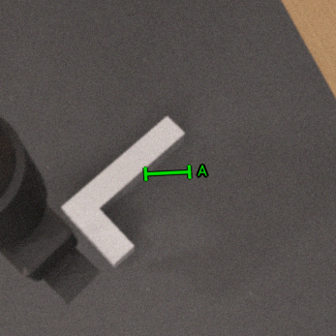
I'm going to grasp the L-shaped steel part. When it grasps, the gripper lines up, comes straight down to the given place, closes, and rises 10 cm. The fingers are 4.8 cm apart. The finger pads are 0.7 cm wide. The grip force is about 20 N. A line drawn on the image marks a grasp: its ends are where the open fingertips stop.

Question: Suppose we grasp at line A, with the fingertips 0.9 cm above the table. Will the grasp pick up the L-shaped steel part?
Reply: No
